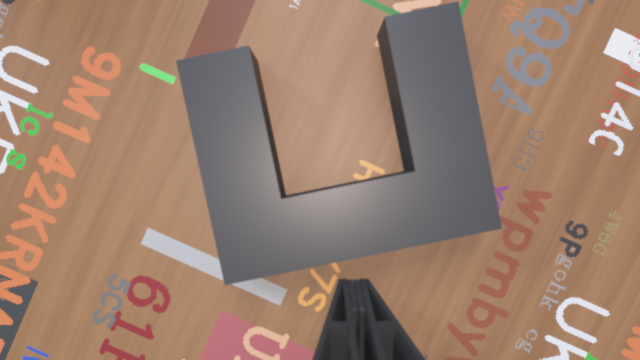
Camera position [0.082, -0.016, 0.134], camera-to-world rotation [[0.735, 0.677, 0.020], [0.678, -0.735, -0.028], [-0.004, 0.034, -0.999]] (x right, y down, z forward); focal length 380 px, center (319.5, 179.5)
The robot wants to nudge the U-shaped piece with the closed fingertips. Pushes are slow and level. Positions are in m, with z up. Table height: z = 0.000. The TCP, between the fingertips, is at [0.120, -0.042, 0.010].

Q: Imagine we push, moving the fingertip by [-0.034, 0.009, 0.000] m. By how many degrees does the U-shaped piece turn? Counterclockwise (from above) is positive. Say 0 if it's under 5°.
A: -21

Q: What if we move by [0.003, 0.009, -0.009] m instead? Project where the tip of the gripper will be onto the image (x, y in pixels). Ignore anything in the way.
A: [374, 279]
